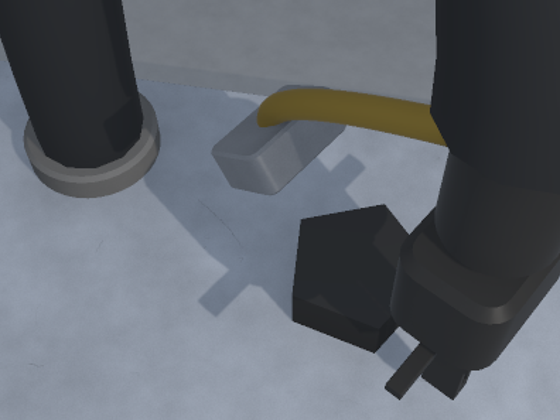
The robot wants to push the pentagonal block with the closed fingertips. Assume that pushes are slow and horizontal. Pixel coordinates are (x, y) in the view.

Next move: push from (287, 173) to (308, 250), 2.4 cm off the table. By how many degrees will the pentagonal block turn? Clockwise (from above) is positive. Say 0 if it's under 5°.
-23
